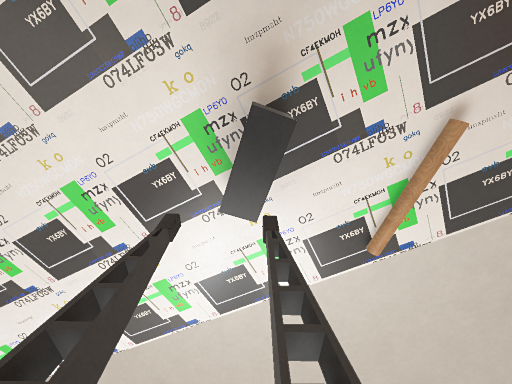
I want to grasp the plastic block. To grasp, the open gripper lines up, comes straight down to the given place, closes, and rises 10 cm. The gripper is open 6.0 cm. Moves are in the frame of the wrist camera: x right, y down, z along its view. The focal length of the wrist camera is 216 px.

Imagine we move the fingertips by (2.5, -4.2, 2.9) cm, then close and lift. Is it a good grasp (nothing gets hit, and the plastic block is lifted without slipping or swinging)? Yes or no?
Yes

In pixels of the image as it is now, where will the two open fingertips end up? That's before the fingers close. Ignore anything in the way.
(221, 167) and (289, 168)

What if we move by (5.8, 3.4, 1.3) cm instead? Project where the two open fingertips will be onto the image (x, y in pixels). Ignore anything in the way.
(259, 261) and (334, 262)

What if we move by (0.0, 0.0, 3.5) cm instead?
(193, 214) and (260, 215)

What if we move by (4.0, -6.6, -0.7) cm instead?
(234, 127) and (319, 129)

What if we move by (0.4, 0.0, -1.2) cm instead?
(181, 221) and (269, 223)

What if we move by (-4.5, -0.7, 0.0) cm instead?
(119, 210) and (201, 212)

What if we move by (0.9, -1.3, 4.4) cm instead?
(206, 199) and (270, 201)

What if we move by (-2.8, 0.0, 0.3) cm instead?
(144, 219) and (224, 221)

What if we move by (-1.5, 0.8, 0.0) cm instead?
(159, 230) and (241, 231)
